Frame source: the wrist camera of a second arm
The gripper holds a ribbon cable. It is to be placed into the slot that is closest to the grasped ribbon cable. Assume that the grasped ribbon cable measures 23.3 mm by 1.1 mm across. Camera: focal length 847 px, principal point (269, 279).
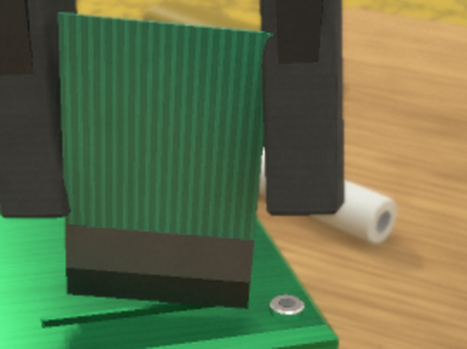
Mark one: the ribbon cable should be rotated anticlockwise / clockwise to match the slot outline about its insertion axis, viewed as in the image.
anticlockwise
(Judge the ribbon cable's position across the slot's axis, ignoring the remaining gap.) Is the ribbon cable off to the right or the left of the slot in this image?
The right
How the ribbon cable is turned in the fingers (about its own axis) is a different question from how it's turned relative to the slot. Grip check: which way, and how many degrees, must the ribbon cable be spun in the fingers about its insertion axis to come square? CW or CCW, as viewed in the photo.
CW 8°
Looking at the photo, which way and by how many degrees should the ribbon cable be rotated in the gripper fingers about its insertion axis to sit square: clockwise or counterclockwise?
clockwise, 8°
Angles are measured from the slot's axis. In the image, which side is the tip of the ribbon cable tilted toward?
Left
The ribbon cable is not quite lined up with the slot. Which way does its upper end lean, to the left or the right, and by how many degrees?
To the right, 2°
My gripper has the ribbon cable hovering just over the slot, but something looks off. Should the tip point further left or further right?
Further right.
